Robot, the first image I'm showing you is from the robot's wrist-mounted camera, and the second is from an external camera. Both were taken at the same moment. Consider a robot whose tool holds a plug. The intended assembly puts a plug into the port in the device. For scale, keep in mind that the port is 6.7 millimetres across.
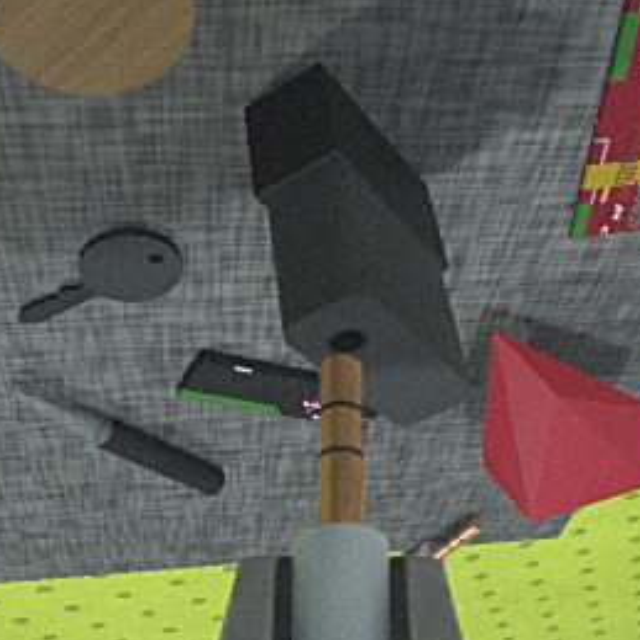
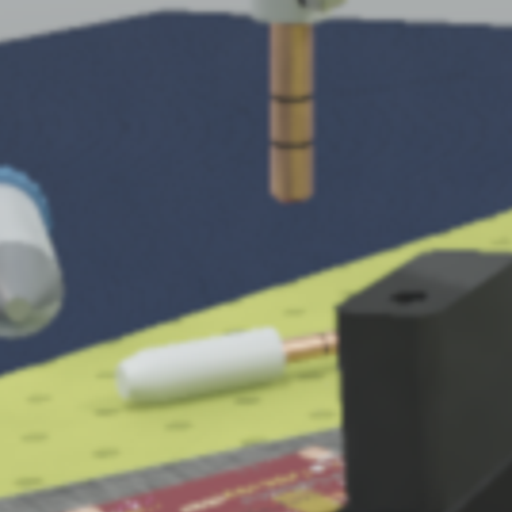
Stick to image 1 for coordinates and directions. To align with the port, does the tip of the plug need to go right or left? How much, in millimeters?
Right, 1.7 mm
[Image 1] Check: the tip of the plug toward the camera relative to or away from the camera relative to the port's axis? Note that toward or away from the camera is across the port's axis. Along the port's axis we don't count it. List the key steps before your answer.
Image 1: tip at x=340, y=362, port at x=347, y=341
Image 2: tip at x=292, y=197, port at x=408, y=296
Let g be the gap along the axis, d the offset away from image 1's camera, and s the offset to the right in image 1
s ≈ -1.7 mm
In image 1 it looks 3.0 mm out along the axis: 0.81 g + 0.58 d = 3.0
In image 2 it looks -17.7 mm across the axis (right is positive): 0.76 d - 0.65 s = -17.7
Solving: g = 21.4 mm, d = -24.7 mm
Answer: Toward
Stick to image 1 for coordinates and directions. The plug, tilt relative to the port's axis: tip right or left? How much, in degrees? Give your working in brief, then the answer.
Tip at x=340, y=362
30 mm back along its center line: x=340, y=544
If it were straight, that would be at x=371, y=544
The difference has a component of 29.6 px left
At about 7.48 px/mm, that's 29.6 / 7.48 = 4.0 mm
Its tail end leans asin(4.0 / 30) = 8° that way, so its tip points right
Answer: Right, 8°
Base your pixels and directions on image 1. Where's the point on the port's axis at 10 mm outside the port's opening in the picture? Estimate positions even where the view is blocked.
x=355, y=386
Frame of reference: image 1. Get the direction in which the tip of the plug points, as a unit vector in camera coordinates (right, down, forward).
[0.00, -0.77, 0.63]
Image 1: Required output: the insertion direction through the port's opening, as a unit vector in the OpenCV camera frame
[-0.13, -0.78, 0.61]
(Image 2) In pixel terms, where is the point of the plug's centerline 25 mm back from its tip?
x=291, y=44
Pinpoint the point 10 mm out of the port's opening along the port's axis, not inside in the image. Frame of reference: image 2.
x=405, y=238
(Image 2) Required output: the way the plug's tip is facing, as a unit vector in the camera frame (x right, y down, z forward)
[0.01, 0.93, 0.37]
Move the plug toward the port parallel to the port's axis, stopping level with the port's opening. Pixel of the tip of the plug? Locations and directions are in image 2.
x=300, y=328
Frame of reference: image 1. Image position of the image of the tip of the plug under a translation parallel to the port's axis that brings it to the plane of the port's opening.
x=323, y=257
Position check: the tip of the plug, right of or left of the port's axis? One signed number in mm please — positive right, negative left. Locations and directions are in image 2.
-18.1
